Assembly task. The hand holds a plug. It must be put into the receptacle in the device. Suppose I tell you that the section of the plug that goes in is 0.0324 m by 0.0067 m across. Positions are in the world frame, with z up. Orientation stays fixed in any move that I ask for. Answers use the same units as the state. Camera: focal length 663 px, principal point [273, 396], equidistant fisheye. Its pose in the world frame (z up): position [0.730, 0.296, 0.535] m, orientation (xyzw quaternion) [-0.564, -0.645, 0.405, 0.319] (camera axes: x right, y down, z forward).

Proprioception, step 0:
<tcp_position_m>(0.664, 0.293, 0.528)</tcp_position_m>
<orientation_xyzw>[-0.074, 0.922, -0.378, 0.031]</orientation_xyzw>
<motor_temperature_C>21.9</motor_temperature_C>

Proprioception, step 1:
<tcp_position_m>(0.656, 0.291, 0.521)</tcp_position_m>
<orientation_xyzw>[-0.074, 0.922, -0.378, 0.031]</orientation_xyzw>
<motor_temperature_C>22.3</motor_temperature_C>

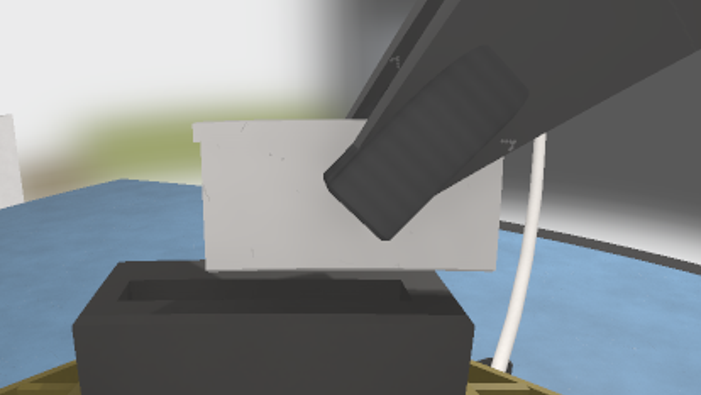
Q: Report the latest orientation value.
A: [-0.074, 0.922, -0.378, 0.031]
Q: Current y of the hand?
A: 0.291 m
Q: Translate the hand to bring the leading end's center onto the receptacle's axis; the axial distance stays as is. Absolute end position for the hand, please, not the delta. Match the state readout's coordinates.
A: (0.657, 0.281, 0.521)
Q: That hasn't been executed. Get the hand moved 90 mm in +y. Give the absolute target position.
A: (0.656, 0.381, 0.521)
